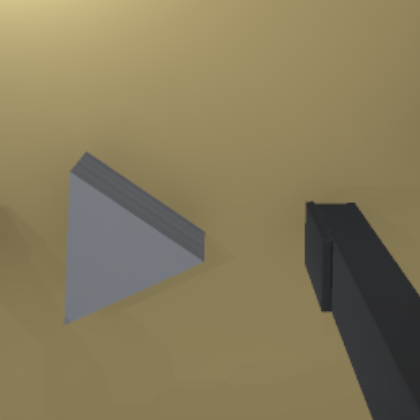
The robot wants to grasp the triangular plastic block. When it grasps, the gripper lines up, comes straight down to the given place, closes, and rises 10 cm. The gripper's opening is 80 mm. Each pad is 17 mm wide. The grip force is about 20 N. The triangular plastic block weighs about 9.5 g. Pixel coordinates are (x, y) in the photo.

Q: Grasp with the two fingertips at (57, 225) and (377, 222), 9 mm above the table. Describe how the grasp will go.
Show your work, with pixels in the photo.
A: Way in: clear.
The fingers overlap it by 8 mm from their tips.
Width at the pads: 31 mm
Once gripped, the pads press on it head-on.
Weight: about 9.5 g
Center of mass: (118, 238), 4 mm horizontally from the middle of where it's gripped
The pads can hold that.
Answer: It's held firmly, and lifts cleanly.
